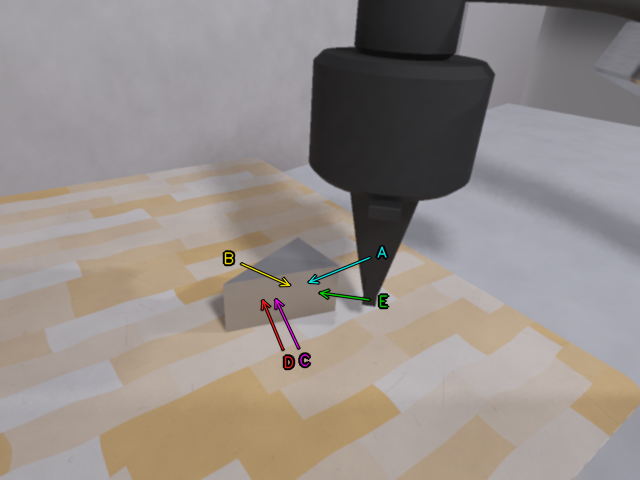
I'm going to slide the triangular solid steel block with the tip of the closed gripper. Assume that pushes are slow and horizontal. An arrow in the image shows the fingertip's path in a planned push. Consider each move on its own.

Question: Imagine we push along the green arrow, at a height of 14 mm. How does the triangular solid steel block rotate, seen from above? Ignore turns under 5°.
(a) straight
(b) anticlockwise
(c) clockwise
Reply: a

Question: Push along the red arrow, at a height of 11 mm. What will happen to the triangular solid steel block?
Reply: It slides, and turns clockwise by about 30° (seen from above).

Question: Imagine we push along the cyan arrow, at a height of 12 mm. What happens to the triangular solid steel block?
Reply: It slides along with almost no turn.
